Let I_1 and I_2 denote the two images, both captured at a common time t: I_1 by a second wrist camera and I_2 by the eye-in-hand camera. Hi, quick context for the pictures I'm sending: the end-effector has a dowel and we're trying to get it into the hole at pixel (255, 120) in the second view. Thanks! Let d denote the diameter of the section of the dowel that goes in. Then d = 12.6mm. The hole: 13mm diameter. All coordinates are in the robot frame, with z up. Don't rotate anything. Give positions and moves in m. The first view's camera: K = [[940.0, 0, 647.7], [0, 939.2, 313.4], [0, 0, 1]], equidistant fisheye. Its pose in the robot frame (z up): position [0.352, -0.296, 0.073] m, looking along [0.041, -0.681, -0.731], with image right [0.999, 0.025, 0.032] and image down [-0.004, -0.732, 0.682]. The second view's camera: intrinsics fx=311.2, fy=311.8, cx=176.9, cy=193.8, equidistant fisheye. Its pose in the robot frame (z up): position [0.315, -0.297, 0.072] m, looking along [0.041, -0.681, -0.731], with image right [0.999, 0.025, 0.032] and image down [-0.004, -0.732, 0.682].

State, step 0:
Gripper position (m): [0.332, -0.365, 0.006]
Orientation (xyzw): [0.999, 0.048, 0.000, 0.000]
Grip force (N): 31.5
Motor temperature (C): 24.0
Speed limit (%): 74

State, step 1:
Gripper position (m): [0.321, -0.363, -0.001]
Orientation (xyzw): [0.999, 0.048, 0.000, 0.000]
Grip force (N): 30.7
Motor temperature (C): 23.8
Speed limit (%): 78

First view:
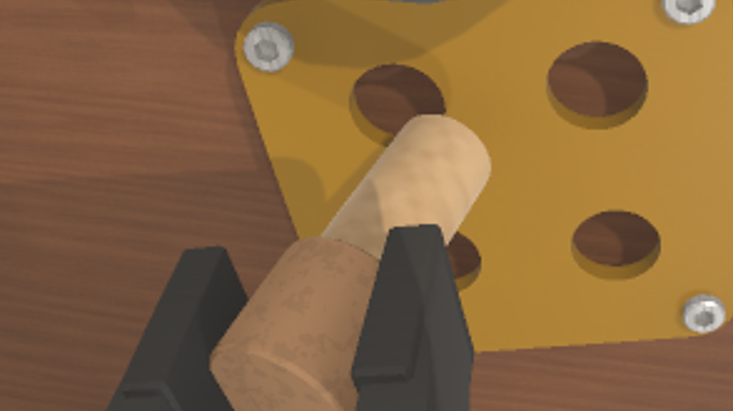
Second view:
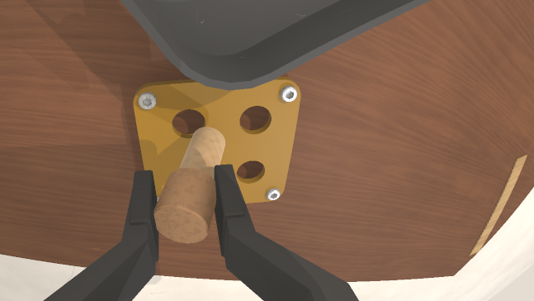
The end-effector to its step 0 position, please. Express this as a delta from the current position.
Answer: [0.011, -0.002, 0.007]
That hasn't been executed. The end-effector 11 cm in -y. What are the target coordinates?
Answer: [0.321, -0.473, -0.001]
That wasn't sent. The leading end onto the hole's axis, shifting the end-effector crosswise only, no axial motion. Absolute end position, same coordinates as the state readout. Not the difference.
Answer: [0.340, -0.358, -0.001]
